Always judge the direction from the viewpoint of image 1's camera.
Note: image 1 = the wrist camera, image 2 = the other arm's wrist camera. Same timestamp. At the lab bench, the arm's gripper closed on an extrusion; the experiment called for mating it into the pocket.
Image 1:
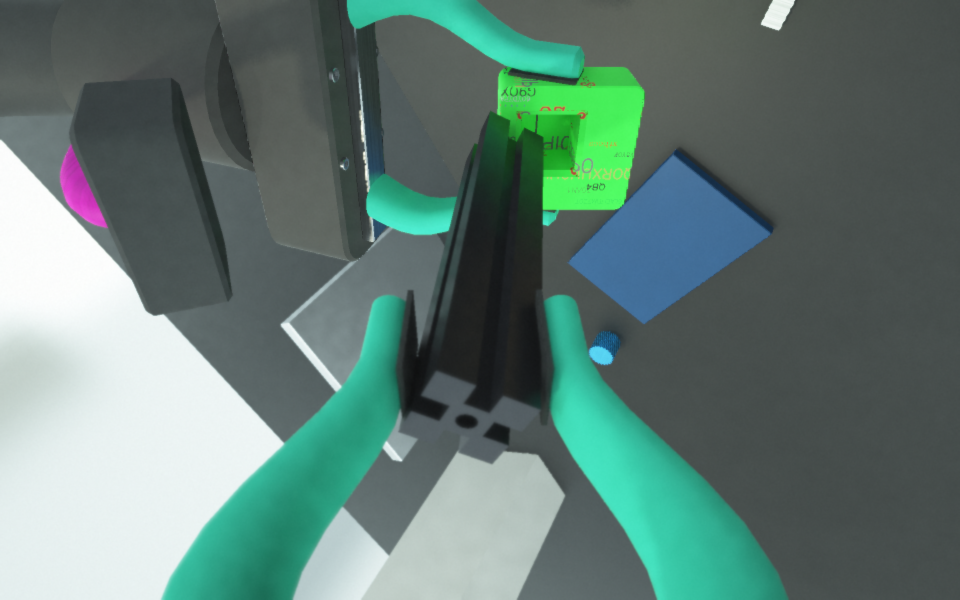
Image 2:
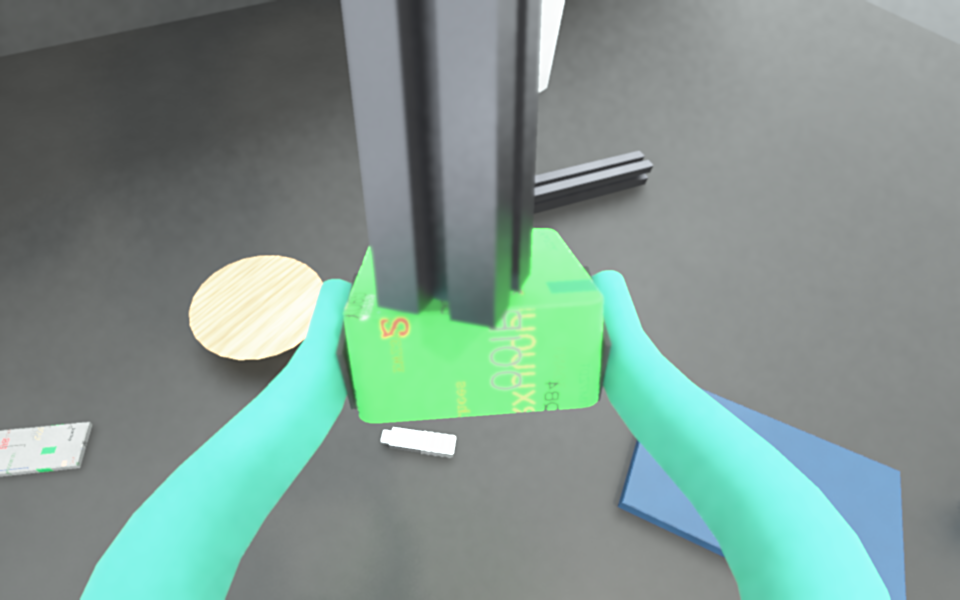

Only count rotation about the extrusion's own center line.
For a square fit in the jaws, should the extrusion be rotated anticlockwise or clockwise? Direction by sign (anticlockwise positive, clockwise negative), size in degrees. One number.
+24

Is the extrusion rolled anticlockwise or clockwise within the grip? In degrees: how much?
24 deg clockwise
